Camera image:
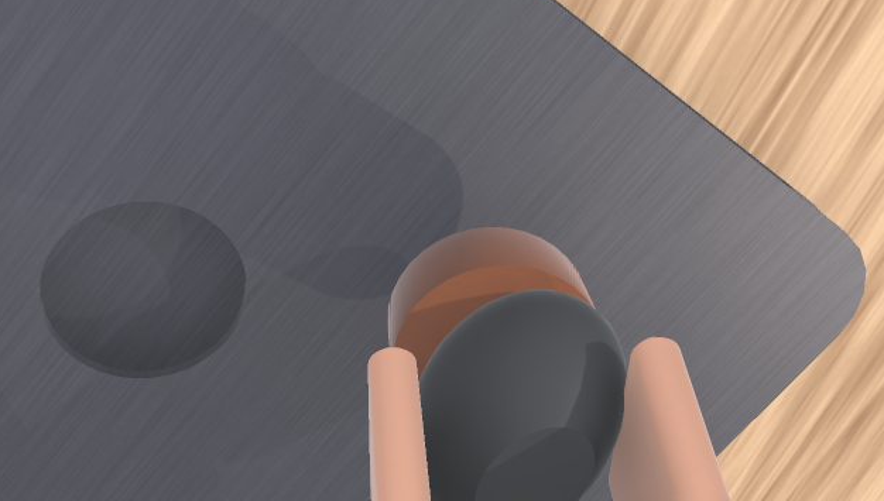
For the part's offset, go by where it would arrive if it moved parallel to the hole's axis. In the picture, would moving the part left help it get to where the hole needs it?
Yes

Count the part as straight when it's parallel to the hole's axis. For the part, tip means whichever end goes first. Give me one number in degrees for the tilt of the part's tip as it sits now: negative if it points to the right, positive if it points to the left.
-7.1°

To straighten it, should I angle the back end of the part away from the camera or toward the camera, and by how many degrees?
Away from the camera, 6.6 degrees

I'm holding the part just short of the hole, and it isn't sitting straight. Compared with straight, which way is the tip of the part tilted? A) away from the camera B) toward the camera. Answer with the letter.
A
